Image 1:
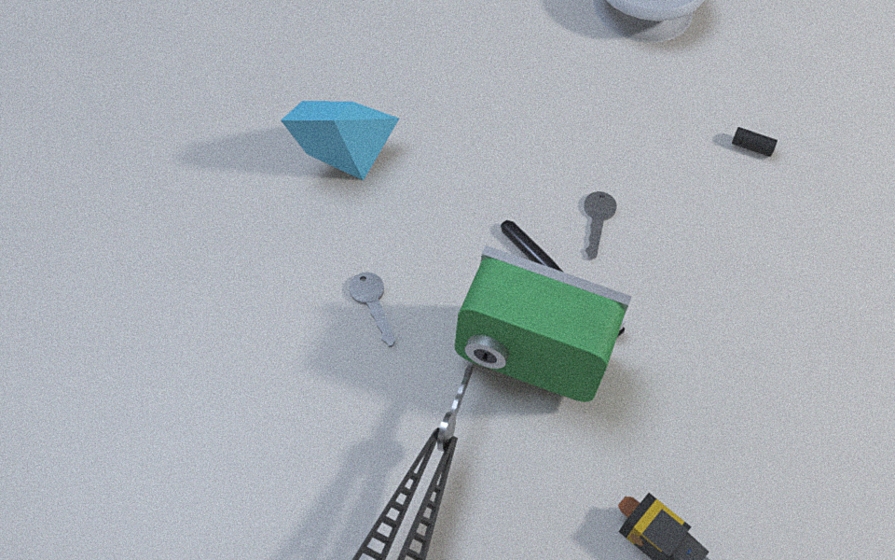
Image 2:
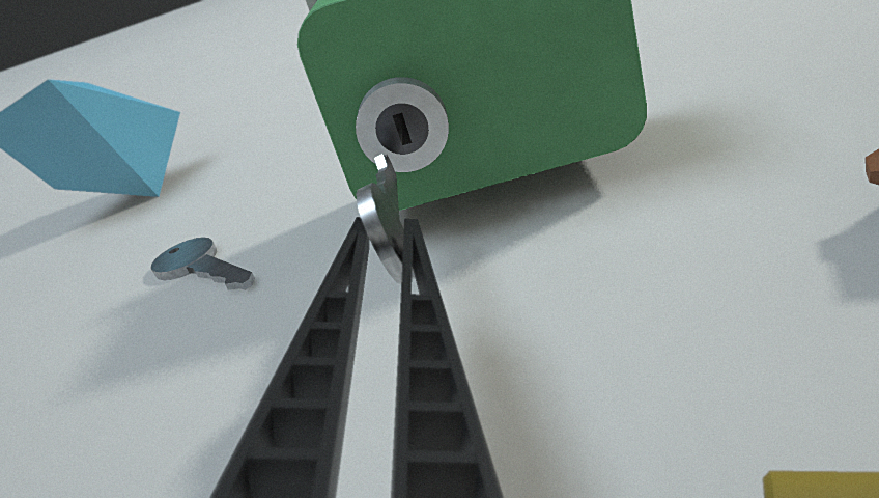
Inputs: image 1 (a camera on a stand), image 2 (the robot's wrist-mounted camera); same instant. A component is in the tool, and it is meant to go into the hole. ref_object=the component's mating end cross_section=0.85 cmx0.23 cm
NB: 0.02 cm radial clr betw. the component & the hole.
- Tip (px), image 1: (471, 364)
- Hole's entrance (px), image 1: (485, 356)
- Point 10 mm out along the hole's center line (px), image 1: (479, 370)
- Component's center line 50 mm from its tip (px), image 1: (443, 440)
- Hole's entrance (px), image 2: (402, 129)
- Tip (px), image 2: (385, 159)
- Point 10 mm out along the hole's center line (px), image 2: (401, 141)
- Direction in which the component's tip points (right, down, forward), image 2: [-0.08, -0.46, 0.88]
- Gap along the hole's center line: 5.5 mm
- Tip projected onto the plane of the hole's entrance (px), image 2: (385, 152)
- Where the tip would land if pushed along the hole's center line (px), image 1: (474, 356)

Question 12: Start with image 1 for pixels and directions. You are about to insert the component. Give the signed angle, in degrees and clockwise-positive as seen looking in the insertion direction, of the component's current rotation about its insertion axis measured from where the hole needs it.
-9°

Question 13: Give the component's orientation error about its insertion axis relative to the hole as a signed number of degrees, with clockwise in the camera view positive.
-9°

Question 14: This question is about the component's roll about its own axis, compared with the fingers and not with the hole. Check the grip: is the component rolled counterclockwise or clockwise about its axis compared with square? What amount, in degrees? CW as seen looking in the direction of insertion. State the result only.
Counterclockwise, 28°

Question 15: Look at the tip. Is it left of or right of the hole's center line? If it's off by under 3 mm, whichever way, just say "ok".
Left

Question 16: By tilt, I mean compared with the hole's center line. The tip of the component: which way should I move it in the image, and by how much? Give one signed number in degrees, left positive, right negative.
-3°

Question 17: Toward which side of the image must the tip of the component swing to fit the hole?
Right

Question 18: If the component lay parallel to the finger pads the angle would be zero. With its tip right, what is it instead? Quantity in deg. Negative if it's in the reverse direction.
-3

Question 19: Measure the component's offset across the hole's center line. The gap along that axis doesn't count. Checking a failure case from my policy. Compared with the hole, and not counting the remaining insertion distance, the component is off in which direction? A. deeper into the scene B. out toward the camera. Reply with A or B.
A

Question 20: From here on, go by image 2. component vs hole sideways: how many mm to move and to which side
4.0 mm, right

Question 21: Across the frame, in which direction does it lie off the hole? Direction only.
left
